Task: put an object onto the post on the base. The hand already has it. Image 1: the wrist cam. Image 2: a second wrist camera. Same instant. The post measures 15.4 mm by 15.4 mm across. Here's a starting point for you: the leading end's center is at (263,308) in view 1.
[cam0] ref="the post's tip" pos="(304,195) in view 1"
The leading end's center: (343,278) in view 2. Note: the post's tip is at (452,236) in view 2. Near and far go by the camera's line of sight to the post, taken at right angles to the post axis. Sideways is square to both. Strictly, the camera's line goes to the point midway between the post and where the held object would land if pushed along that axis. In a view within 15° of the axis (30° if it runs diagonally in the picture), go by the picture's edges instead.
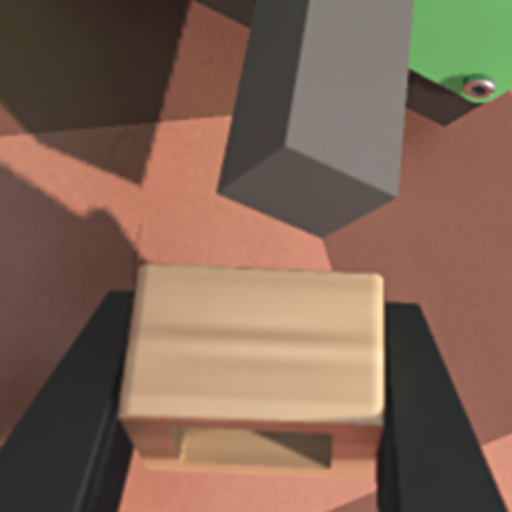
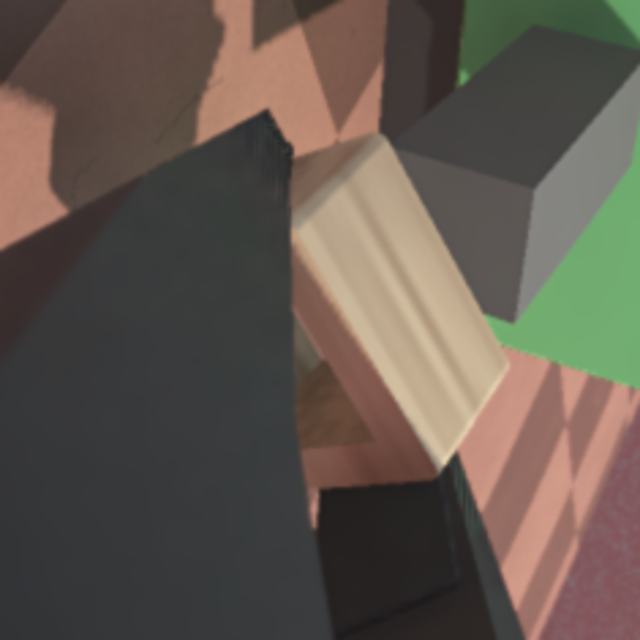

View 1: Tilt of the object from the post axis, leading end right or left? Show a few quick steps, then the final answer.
Leading end at (263,308)
10 mm back along its center line: (257,401)
If it were straight, that would be at (248,399)
The difference has a component of 8.8 px right
At about 9.44 px/mm, that's 8.8 / 9.44 = 0.9 mm
Its tail end leans asin(0.9 / 10) = 5° that way, so its leading end points left
Final answer: left
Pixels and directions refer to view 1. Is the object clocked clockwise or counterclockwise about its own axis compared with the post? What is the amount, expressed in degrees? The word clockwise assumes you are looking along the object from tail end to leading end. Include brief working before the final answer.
Across its leading end, its midline runs from (152,304) to (375,313)
Matched to the post, that would run from (163,282) to (354,332)
So it's rolled about 33° counterclockwise
Final answer: counterclockwise, 33°
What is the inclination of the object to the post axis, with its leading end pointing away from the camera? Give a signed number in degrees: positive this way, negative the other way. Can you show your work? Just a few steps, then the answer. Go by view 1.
If it were straight, the object would be seen about 68° from end-on
It's seen about 71° from end-on
Its tail end leans 71 - 68 = 3° farther from the camera, so its leading end points closer to the camera
Final answer: -3
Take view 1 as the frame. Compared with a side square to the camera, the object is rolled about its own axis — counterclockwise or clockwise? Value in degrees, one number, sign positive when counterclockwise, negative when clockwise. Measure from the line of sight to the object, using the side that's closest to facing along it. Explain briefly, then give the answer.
Across its leading end, its midline runs from (152,304) to (375,313)
Square to the camera, that would run from (151,302) to (375,315)
So it's rolled about 3° counterclockwise
Final answer: +3
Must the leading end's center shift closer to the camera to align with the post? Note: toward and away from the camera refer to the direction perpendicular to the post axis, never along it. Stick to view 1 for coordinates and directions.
yes
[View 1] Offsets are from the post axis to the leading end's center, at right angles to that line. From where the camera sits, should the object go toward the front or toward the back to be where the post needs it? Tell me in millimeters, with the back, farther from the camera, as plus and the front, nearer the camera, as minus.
-4.6 mm
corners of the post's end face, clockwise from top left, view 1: (215,193), (285,145), (397,197), (321,239)
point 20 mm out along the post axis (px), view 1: (279,366)
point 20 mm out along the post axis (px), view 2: (354,339)
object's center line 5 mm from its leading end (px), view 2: (316,308)
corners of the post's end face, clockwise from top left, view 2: (388,146), (534,189), (514,324), (377,278)
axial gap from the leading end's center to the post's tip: 12.3 mm
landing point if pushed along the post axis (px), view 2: (403,220)
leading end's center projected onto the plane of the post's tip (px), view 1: (279,210)
